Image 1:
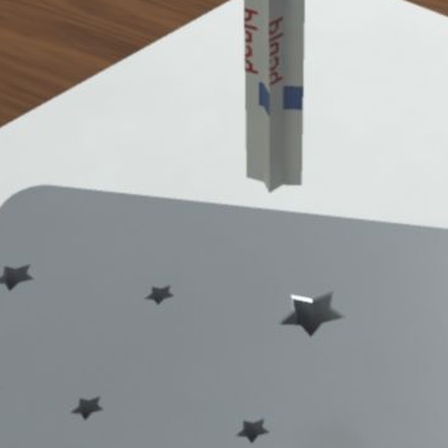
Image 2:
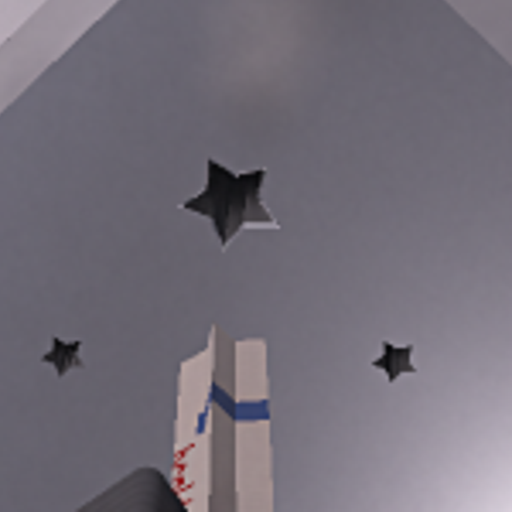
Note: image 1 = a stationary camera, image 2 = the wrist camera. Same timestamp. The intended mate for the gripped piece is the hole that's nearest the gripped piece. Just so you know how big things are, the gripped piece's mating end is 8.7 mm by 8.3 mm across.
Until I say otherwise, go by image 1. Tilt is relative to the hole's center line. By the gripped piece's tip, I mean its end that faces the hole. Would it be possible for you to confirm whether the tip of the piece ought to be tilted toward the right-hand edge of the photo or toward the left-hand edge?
It ought to be tilted toward the right-hand edge.
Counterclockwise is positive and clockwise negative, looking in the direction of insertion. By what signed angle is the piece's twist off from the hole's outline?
-10°
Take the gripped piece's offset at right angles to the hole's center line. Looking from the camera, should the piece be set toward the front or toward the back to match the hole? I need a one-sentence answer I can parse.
It should be set toward the back.
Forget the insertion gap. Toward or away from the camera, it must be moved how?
Away from the camera
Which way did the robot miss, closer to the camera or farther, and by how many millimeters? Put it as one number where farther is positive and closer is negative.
-2.1 mm
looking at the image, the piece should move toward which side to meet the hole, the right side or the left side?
the right side
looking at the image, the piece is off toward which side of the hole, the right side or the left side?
the left side
